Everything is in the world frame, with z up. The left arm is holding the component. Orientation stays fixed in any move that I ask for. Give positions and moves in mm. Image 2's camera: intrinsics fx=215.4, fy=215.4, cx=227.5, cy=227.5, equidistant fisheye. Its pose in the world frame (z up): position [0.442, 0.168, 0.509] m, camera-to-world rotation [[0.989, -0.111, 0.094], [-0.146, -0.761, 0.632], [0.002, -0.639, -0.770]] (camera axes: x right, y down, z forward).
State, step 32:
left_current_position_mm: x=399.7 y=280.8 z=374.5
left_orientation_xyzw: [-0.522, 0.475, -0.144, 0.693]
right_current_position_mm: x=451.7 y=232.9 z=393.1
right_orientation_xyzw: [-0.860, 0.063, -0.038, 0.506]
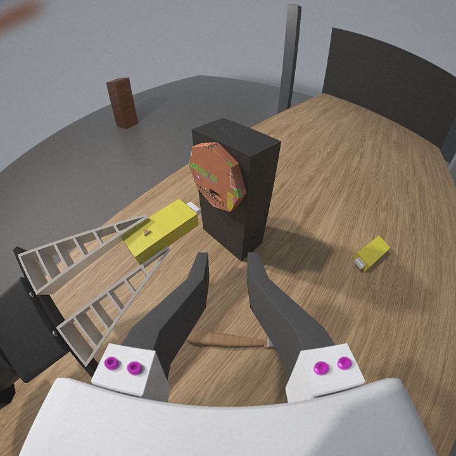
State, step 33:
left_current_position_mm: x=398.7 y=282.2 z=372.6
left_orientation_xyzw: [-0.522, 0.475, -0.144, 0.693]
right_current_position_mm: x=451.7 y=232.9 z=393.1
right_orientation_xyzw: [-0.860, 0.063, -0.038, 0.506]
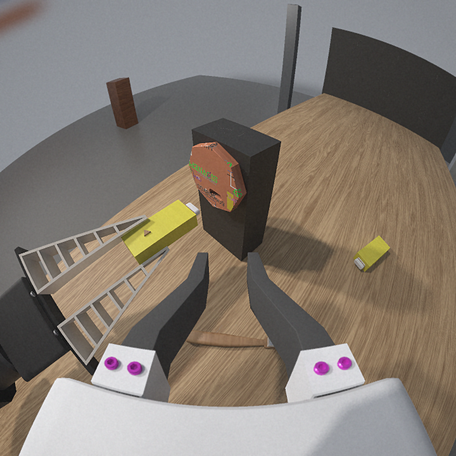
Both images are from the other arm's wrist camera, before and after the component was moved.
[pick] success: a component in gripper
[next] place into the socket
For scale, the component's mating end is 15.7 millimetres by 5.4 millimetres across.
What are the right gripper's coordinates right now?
x=451.7 y=232.9 z=393.1
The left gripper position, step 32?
x=399.7 y=280.8 z=374.5
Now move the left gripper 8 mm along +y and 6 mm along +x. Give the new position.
x=404.7 y=290.2 z=372.6
